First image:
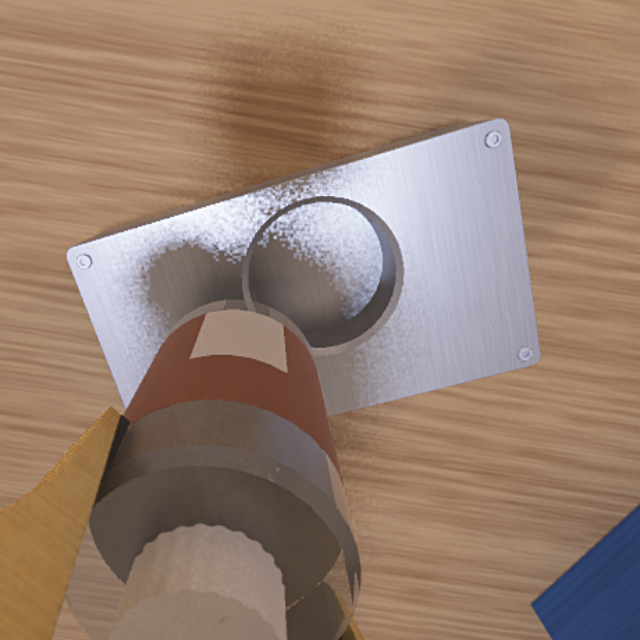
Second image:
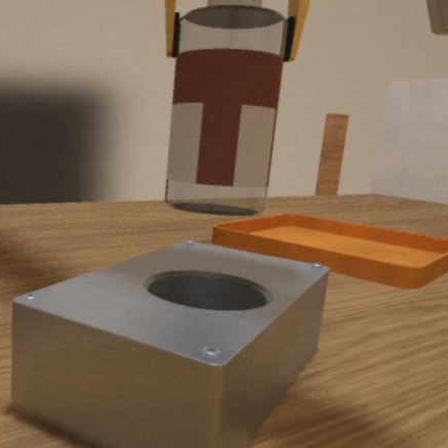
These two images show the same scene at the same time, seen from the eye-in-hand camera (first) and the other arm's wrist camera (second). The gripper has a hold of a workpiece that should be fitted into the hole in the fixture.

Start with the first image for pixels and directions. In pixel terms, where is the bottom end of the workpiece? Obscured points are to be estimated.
[236, 374]
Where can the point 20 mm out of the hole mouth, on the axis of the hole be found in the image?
[330, 293]
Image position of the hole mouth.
[322, 279]
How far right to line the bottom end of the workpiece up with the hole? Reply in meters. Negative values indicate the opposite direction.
0.030
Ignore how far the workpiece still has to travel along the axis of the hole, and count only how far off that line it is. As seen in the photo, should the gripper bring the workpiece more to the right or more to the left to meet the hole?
It should bring it more to the right.
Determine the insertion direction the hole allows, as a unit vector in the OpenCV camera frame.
[0.03, -0.31, 0.95]
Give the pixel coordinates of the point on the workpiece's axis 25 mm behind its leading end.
[230, 414]
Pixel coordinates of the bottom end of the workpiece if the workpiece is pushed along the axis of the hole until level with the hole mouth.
[238, 344]
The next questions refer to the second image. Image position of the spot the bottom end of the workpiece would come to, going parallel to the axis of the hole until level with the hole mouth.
[208, 266]
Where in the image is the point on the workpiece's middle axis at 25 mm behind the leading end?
[219, 153]
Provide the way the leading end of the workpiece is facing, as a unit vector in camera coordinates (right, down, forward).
[-0.06, 0.98, 0.20]
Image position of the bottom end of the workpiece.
[213, 208]
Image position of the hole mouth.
[206, 288]
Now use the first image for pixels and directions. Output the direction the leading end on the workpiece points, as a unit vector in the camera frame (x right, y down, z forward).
[0.05, -0.32, 0.95]
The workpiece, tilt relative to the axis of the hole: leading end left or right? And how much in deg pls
1° right
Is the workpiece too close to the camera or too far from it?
Too far
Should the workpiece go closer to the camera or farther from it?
Closer
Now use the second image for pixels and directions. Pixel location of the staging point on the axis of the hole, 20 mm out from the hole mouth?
[211, 239]
